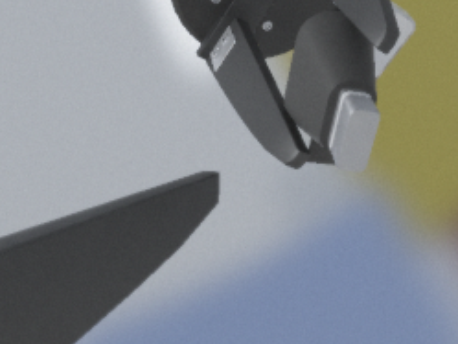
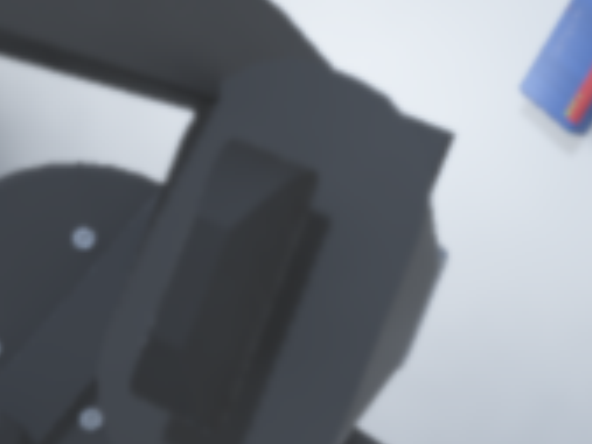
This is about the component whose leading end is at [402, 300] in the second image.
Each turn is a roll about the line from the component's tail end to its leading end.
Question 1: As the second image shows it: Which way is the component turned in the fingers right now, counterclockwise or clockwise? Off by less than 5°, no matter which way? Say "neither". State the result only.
Clockwise
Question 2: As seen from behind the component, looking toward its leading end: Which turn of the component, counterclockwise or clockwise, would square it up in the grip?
Counterclockwise
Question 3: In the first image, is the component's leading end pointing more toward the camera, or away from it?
Toward
